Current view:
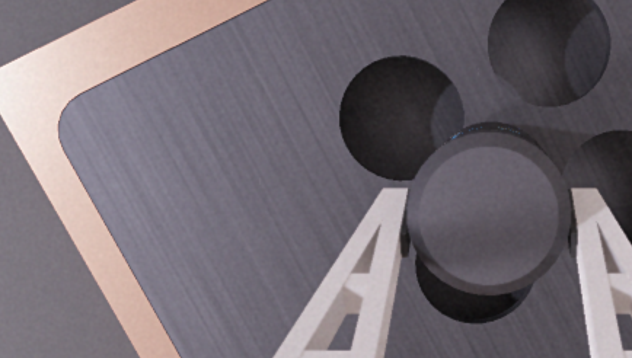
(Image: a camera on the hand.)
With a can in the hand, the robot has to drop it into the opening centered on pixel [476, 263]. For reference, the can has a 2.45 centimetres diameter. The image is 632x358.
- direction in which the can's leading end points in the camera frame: [0.00, -0.13, 0.99]
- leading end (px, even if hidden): (491, 181)
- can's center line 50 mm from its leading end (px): (488, 214)
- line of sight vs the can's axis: 6°
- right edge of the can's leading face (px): (541, 181)

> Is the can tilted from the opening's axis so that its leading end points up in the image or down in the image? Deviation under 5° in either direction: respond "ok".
ok

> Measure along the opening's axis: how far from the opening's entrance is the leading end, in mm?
Can't tell exactly when looking along the axis: about 0 to 14 mm. A look from the side would settle it.
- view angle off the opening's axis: 10°

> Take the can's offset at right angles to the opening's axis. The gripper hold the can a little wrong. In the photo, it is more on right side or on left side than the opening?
Right side

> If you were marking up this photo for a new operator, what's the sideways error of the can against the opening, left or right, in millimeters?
Right, 2.9 mm
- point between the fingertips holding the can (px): (489, 199)
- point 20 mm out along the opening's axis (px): (482, 280)
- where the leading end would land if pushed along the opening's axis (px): (490, 179)
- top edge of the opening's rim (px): (476, 203)

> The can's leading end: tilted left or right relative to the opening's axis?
right

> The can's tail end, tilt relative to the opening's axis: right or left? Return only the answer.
left

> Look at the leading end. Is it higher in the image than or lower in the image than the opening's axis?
higher
